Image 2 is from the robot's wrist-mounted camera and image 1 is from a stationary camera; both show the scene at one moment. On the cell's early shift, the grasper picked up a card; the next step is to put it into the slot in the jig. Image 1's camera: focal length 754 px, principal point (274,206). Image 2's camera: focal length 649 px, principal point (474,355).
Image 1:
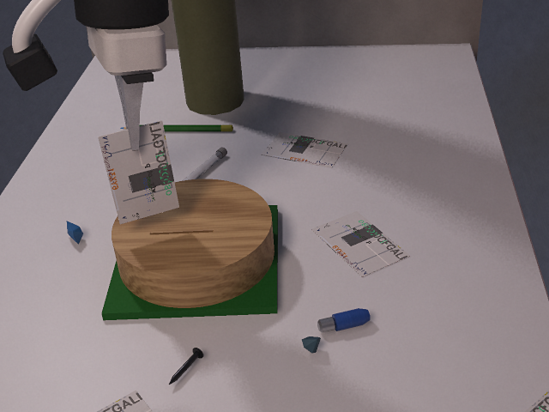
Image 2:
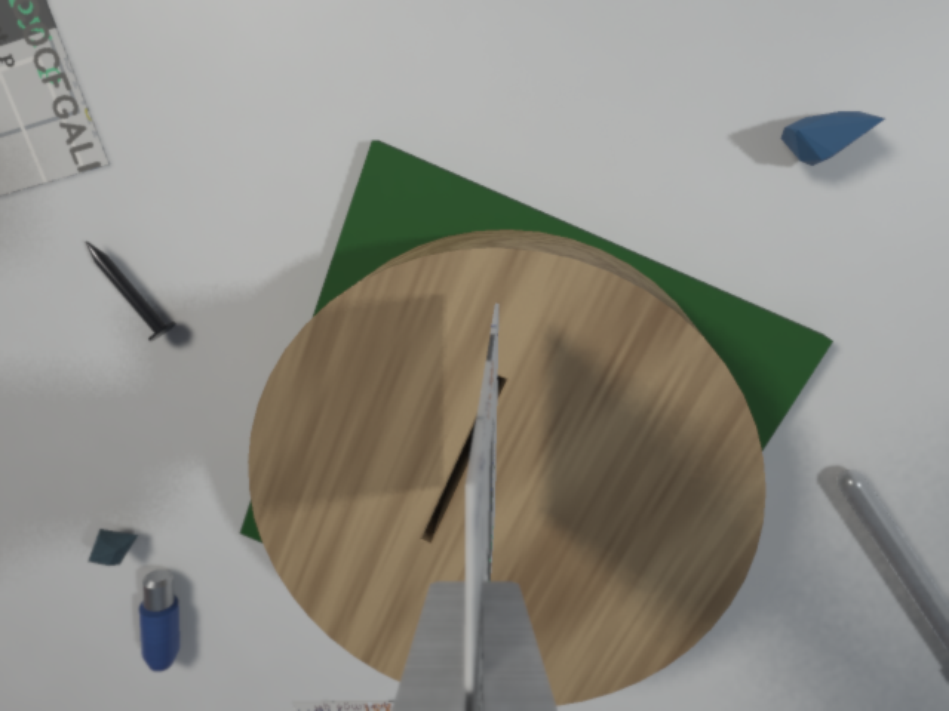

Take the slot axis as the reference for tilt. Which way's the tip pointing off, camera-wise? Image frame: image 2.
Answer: Away from the camera.
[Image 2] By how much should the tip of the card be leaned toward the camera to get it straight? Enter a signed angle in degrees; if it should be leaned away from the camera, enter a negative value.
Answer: 2°
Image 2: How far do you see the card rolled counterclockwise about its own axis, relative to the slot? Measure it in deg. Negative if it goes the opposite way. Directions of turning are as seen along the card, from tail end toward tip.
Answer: 22
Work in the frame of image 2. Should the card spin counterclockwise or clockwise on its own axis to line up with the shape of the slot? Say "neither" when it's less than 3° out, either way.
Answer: clockwise
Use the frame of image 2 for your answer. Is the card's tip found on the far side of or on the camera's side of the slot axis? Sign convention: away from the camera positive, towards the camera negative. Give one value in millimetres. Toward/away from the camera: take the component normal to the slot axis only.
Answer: -25.3
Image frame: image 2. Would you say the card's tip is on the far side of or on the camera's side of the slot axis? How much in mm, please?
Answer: 25.3 mm to the camera's side
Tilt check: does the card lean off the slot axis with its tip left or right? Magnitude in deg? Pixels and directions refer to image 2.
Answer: 3° left
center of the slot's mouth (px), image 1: (181,232)
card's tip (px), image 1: (149,215)
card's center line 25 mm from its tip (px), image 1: (144,191)
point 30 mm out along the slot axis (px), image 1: (177,204)
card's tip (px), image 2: (495,414)
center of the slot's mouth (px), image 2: (461,464)
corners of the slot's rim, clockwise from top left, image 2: (496,375), (506,380), (430,544), (420,540)
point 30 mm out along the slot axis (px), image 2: (444,523)
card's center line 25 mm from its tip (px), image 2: (490,461)
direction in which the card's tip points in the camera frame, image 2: [0.06, -0.29, 0.96]
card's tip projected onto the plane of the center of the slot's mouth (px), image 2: (501,386)
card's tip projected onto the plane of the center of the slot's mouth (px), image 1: (153,232)
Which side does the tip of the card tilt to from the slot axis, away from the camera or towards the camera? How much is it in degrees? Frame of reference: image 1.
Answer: 3° towards
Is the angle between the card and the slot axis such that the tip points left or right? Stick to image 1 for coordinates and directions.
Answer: right
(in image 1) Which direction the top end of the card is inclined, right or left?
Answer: It is inclined to the left.
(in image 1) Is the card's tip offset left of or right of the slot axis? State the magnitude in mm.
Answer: 24.9 mm left
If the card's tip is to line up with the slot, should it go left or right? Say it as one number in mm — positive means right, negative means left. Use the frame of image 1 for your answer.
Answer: 24.9
